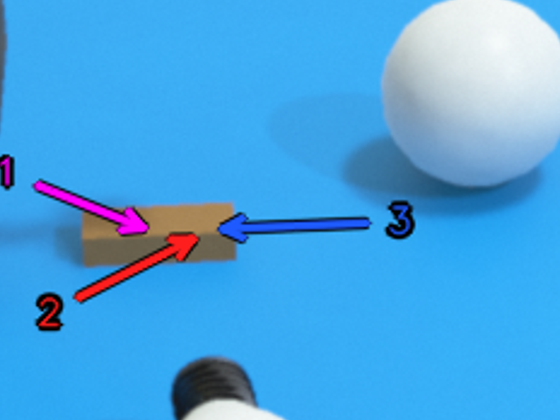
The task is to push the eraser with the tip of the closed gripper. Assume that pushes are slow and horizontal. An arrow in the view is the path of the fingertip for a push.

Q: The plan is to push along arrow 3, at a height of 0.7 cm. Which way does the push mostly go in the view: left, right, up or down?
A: left

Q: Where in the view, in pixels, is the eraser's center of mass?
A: [159, 234]

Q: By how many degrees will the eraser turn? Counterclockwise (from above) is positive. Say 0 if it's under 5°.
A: 0
